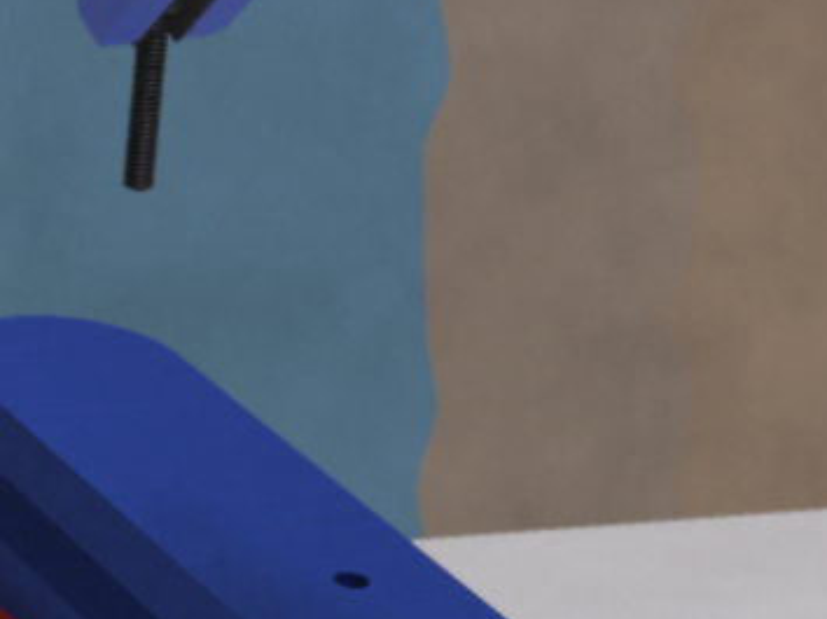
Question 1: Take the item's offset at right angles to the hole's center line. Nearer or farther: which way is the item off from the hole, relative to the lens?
Farther
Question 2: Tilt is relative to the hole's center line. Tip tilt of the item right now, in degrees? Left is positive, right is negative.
-2°
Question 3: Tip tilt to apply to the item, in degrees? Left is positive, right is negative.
+2°
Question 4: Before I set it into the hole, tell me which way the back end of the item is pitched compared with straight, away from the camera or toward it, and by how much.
Toward the camera by 5°
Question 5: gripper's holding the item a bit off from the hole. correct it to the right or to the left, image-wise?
to the right
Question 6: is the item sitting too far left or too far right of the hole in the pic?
too far left
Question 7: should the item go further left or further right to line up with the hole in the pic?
further right
